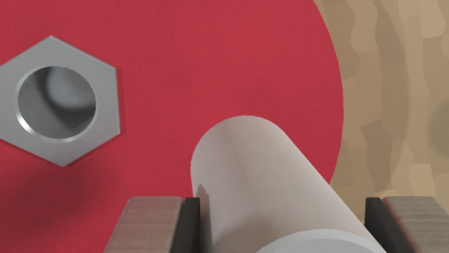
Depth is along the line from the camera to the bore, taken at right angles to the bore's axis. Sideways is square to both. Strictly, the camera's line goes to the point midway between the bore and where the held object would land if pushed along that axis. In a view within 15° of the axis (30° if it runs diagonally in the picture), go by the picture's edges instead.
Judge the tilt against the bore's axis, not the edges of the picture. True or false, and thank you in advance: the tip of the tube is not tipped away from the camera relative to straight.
False

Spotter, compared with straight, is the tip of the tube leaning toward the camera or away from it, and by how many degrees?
Away from the camera, 6°

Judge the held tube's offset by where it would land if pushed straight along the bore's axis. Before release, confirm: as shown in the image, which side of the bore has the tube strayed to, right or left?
Right

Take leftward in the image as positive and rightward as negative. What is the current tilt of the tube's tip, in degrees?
2°

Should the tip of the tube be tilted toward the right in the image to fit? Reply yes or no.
yes

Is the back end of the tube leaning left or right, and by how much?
Right, 2°
